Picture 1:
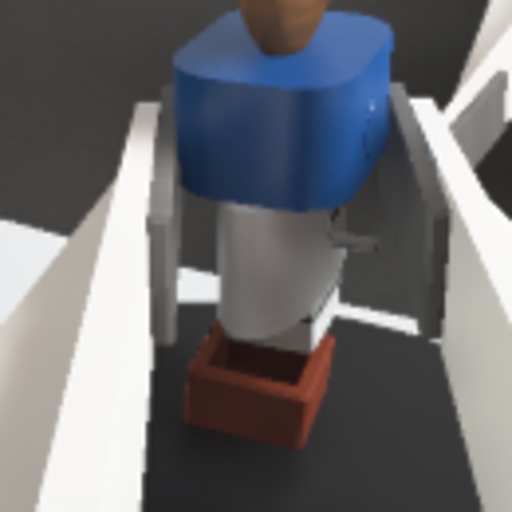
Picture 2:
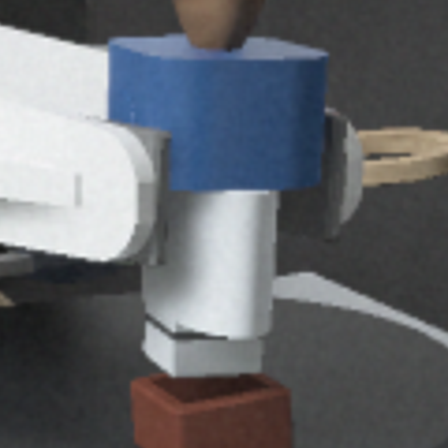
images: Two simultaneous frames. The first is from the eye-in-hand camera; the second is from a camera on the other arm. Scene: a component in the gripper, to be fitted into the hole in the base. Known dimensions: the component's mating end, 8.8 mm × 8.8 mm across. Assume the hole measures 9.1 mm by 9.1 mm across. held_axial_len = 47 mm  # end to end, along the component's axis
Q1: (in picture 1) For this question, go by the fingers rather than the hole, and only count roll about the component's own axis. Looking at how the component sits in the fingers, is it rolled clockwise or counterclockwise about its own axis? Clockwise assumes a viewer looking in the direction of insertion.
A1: Clockwise
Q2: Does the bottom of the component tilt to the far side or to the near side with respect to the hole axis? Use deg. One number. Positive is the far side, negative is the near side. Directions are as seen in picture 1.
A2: -1
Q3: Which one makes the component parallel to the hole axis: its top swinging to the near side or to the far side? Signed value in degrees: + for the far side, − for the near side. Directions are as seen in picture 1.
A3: -1
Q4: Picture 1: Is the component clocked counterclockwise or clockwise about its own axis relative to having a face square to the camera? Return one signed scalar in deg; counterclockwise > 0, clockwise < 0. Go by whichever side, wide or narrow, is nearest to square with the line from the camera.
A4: -18
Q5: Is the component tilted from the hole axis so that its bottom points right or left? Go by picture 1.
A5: Right
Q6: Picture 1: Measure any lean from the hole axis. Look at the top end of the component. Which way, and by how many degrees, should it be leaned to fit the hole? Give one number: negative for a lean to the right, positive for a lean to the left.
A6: -6°
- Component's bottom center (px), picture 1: (283, 325)
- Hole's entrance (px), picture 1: (263, 351)
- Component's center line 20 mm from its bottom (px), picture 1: (285, 144)
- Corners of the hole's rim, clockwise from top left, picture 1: (232, 318), (318, 338), (297, 386), (206, 364)
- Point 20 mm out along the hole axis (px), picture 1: (288, 176)
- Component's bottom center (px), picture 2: (201, 364)
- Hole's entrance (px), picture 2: (208, 383)
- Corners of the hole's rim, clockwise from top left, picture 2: (148, 380), (231, 363), (271, 386), (184, 404)
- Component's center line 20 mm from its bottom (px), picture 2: (210, 156)
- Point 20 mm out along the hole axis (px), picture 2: (196, 181)
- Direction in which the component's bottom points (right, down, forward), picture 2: [-0.01, 0.95, 0.32]
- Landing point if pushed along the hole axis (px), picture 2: (203, 390)
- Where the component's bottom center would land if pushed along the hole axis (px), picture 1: (280, 346)
